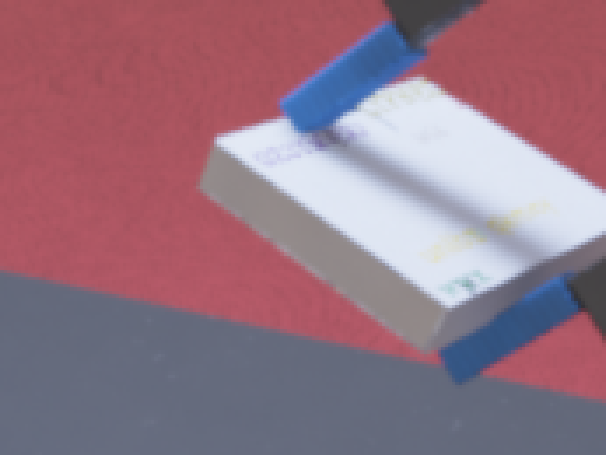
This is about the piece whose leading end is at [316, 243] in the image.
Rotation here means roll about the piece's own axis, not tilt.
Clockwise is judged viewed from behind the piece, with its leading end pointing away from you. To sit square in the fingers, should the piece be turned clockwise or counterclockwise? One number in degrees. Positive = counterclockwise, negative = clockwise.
+26
